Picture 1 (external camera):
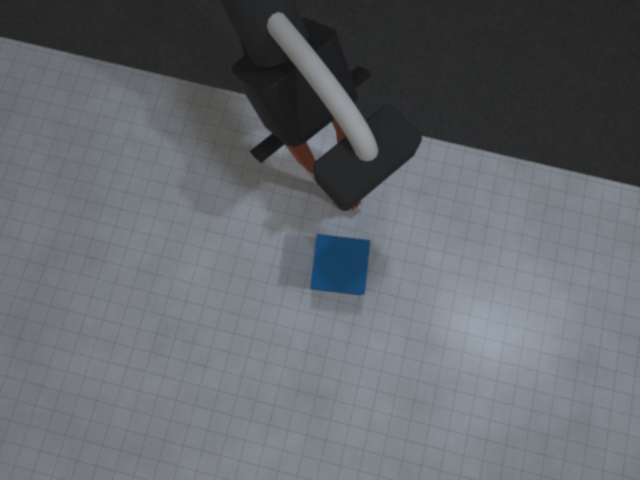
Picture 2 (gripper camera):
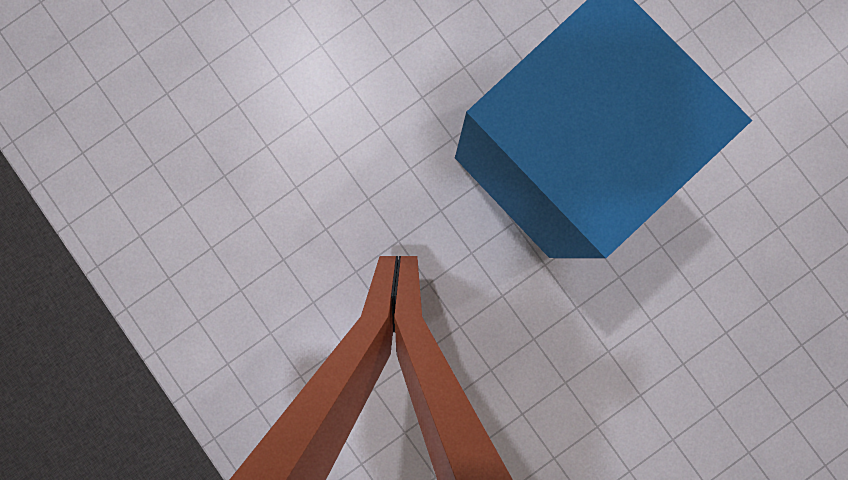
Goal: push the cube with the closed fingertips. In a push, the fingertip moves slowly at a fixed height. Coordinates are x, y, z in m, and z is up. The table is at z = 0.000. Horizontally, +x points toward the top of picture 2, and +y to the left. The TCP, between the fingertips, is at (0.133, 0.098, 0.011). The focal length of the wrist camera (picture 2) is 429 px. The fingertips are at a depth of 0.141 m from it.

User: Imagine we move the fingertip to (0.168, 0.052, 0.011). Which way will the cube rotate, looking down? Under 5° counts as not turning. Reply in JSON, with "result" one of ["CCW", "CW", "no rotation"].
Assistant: {"result": "no rotation"}
